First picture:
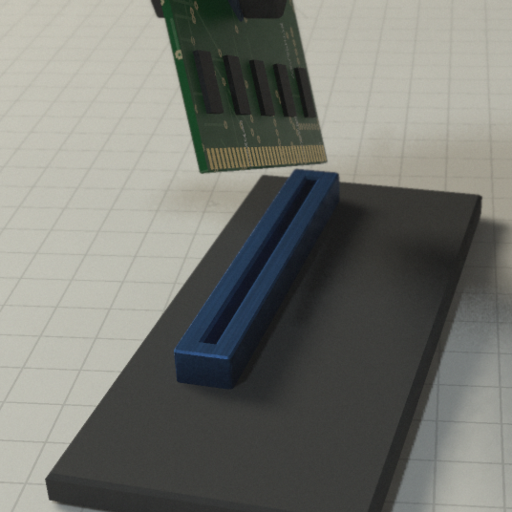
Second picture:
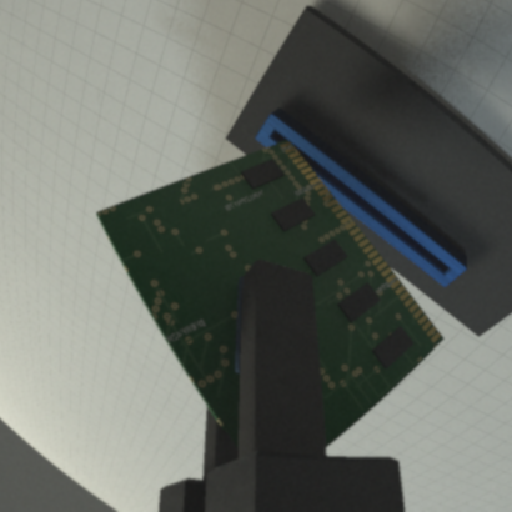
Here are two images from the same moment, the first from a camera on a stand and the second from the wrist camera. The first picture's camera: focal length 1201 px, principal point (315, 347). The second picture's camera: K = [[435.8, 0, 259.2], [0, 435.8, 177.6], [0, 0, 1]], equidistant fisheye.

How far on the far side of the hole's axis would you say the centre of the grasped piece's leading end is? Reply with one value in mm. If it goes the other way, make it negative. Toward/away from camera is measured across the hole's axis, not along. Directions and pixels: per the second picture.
-2.1
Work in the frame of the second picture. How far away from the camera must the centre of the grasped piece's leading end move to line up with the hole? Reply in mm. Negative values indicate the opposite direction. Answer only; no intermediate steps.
2.1
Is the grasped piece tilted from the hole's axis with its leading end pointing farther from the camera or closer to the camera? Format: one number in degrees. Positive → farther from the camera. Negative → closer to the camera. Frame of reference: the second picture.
-10.6
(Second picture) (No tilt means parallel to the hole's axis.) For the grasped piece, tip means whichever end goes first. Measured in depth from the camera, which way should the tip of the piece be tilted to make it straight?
Away from the camera
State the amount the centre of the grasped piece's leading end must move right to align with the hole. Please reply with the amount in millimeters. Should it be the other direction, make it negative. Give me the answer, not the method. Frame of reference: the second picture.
-3.4
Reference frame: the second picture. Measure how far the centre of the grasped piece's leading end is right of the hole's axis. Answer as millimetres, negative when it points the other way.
3.4
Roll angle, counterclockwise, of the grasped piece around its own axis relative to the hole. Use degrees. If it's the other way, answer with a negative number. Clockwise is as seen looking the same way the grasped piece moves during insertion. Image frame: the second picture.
1.0
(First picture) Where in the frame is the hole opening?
(266, 249)
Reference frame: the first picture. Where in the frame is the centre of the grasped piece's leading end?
(273, 167)
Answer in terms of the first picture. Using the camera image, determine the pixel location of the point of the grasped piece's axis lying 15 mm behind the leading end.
(256, 91)
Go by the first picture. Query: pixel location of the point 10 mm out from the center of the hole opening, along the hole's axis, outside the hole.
(264, 206)
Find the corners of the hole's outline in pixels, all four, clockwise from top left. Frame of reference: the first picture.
(306, 178), (316, 179), (216, 340), (203, 338)
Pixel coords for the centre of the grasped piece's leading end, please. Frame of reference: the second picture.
(363, 235)
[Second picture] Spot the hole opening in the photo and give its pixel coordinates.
(363, 204)
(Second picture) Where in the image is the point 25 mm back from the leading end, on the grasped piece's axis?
(296, 277)
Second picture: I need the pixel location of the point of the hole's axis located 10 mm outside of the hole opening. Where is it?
(357, 219)
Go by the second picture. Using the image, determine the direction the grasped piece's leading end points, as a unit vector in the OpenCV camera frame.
[0.78, -0.32, 0.53]
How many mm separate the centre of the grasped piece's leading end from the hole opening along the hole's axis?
20.0 mm
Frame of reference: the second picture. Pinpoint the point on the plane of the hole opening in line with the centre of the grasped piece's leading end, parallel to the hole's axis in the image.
(375, 203)
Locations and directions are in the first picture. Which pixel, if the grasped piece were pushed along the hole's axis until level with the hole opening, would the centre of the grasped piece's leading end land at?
(277, 257)
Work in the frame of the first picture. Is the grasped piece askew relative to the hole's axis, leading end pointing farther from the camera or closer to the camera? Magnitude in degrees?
27.1° closer
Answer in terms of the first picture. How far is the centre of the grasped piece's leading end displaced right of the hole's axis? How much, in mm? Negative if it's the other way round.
2.1
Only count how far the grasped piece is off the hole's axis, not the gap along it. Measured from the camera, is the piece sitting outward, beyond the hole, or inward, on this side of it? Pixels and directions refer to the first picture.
Inward
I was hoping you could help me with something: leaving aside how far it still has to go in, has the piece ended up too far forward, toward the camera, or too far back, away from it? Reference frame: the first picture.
forward
